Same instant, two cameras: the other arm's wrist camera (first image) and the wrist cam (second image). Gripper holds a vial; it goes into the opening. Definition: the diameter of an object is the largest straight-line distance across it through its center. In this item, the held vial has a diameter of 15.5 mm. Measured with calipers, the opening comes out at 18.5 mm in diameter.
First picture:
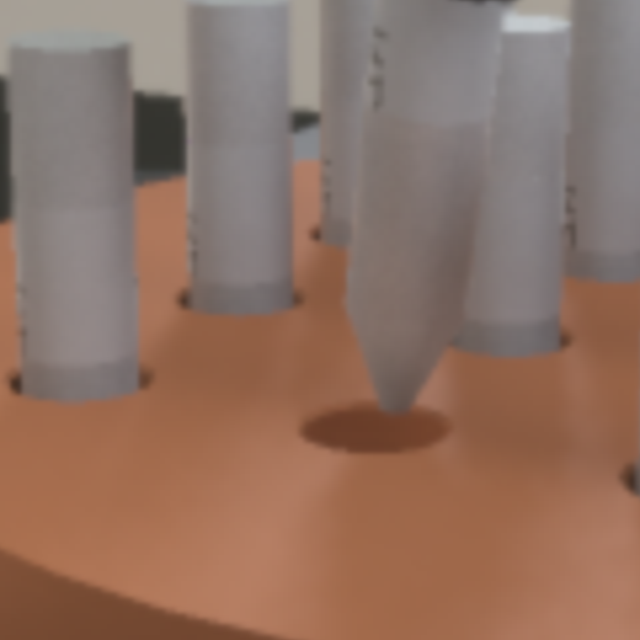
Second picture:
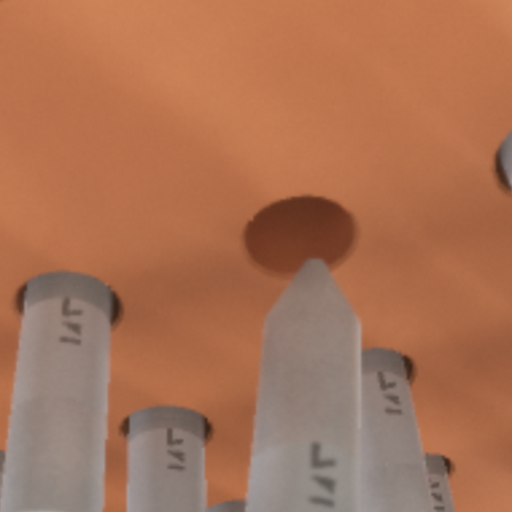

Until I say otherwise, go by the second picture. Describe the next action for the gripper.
Tilt the vial's back end 8.0° right and 2.1° farther from the camera, pivoting on its tip. Move the vial 1.6 mm left and 6.5 mm closer to the camera. Then slide it straight in.
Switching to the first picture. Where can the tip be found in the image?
[394, 407]
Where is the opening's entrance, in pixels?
[374, 426]
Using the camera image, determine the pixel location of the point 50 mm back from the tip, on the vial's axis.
[436, 32]
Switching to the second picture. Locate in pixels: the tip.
[314, 266]
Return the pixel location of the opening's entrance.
[300, 239]
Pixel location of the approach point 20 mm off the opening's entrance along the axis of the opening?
[314, 332]
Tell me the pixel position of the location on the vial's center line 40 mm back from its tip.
[305, 465]
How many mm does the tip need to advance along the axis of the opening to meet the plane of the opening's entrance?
0.4 mm
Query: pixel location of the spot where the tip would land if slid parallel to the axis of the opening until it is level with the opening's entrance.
[314, 264]
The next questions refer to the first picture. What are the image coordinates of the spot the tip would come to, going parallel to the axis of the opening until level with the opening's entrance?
[394, 410]
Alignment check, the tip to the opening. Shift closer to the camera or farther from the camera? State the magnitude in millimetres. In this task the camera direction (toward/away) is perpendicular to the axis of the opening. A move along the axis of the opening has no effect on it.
closer, 6.1 mm
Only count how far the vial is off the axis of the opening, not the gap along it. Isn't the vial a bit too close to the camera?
No
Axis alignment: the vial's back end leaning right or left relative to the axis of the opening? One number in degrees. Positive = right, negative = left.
5.2
